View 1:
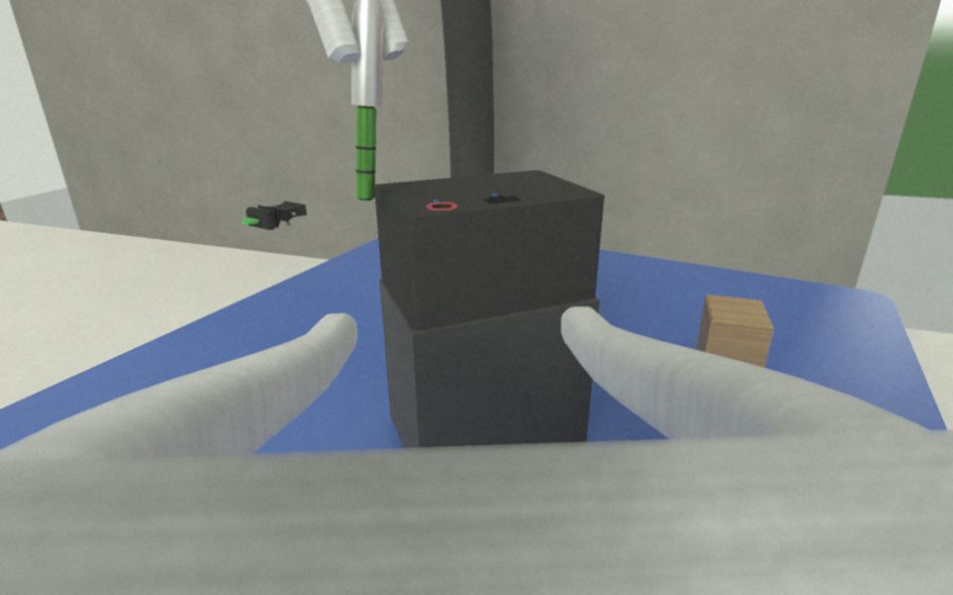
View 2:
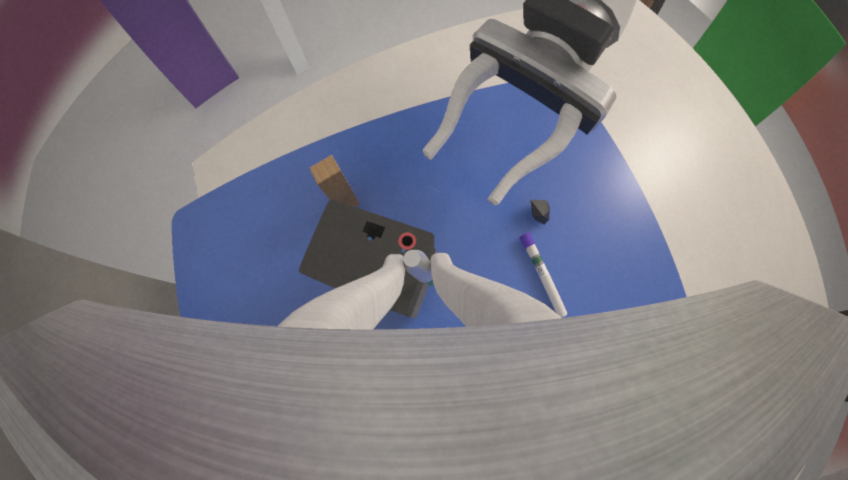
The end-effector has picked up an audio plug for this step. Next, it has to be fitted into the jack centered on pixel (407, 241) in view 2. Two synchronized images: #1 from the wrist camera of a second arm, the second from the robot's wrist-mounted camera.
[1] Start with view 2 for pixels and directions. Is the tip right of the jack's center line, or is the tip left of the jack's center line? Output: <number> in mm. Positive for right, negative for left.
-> 14
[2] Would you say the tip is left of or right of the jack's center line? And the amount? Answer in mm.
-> 14 mm right
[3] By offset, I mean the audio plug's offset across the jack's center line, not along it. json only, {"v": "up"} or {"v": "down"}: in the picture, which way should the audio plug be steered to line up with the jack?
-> {"v": "up"}
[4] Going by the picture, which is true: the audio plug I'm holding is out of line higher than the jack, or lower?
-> lower
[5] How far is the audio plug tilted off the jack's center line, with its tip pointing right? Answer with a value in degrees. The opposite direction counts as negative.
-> 7
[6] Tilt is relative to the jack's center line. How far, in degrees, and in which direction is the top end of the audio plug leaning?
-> 7° to the left
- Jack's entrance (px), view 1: [441, 206]
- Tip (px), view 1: [365, 199]
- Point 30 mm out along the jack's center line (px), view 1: [438, 108]
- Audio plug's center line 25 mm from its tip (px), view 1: [366, 121]
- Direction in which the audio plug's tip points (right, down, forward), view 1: [-0.08, 0.94, 0.32]
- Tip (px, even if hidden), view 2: [432, 280]
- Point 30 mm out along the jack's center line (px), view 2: [402, 224]
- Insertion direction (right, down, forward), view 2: [0.03, 0.26, 0.96]
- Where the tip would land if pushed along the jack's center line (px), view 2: [432, 280]
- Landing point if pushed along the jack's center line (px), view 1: [365, 200]
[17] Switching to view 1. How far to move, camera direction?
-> 11 mm toward the camera.
